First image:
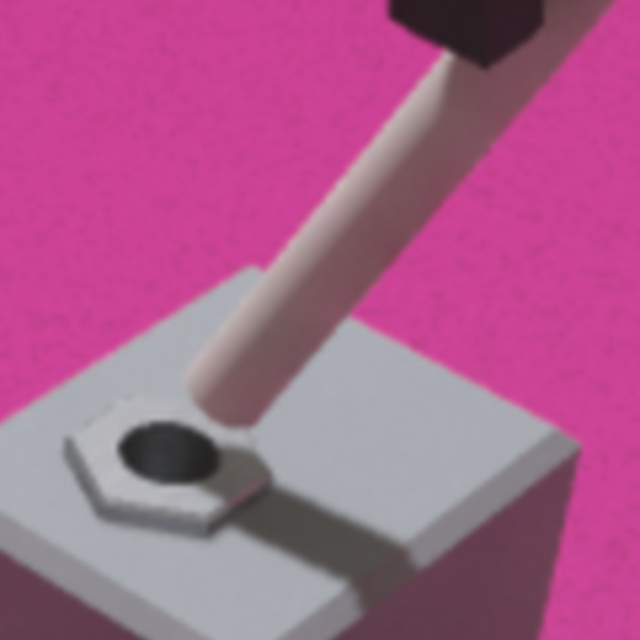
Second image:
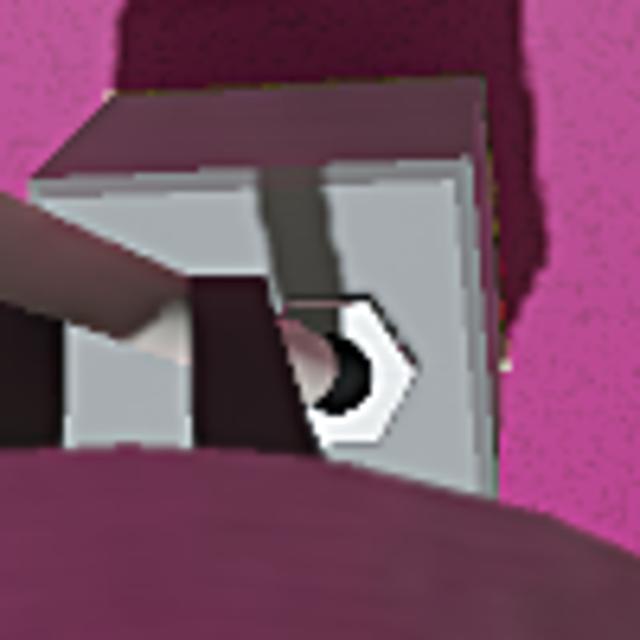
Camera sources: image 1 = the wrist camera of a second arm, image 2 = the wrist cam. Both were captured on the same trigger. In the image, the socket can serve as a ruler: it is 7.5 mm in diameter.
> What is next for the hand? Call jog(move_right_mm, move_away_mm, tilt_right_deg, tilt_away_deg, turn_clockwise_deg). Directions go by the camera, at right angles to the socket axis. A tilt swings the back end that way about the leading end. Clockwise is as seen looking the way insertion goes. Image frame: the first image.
jog(-3.2, -0.3, -25, 5, 0)
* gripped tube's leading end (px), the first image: (222, 395)
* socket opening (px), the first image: (169, 453)
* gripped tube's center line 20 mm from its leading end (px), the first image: (378, 208)
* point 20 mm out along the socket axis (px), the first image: (199, 218)
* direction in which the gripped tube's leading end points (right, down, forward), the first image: [-0.49, 0.62, 0.61]
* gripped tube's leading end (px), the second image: (301, 367)
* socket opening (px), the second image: (332, 374)
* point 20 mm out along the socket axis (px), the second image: (311, 450)
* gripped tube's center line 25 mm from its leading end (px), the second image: (208, 329)
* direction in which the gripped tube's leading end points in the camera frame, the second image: [0.35, 0.31, 0.88]
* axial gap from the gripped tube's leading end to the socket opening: 0.005 m
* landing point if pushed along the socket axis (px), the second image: (307, 348)
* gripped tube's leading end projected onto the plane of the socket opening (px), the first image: (214, 456)

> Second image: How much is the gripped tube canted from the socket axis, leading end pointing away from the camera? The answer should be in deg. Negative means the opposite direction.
19

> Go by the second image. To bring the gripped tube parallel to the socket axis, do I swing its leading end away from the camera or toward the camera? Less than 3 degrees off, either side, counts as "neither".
toward
